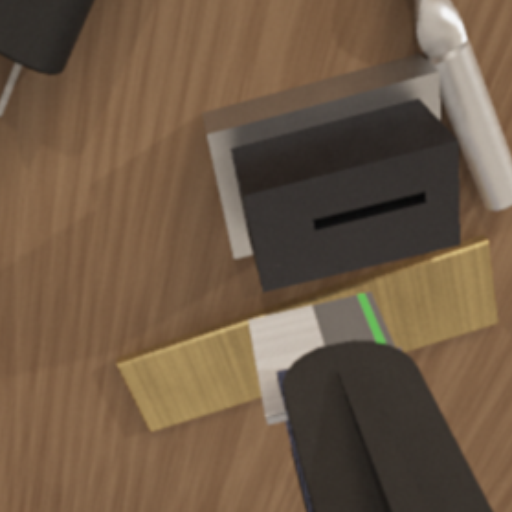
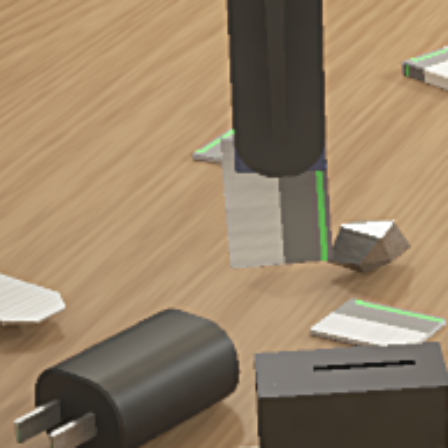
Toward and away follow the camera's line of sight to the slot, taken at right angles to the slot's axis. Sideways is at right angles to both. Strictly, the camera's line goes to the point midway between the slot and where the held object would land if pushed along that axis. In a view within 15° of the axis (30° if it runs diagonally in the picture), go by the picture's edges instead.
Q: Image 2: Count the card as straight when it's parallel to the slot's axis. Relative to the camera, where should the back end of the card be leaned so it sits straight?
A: Toward the camera
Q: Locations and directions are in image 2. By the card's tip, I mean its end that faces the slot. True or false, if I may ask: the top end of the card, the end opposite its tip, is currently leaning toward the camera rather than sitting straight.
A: False
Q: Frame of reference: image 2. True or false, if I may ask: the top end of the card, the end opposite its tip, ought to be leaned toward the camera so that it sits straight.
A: True
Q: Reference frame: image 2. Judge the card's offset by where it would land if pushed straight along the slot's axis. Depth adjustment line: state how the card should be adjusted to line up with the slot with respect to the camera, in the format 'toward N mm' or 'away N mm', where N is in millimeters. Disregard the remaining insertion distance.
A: away 3.7 mm
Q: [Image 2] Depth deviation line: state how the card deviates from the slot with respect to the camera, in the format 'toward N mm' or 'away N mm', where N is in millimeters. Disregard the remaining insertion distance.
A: toward 3.7 mm
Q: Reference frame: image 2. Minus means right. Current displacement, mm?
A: 18.6 mm
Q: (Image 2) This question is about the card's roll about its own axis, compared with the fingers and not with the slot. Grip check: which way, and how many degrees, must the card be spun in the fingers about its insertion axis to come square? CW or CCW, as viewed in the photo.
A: CW 3.7°
